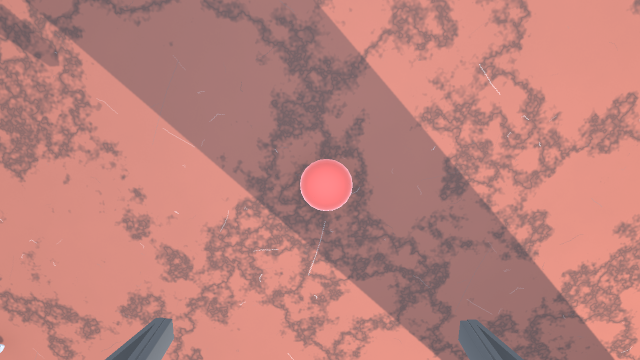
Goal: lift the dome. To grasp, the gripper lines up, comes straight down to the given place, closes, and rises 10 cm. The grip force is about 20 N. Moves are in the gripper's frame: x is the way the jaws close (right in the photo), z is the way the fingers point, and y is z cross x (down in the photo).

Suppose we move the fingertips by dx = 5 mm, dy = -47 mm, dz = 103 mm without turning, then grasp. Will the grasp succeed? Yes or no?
No

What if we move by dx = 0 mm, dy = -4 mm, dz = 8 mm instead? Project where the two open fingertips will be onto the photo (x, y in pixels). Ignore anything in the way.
(182, 302) and (450, 304)

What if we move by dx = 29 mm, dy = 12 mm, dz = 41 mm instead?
(280, 292) and (487, 294)

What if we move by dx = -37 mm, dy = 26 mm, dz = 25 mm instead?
(109, 345) and (334, 347)

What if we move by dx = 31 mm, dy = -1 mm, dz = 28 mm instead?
(284, 280) and (512, 281)
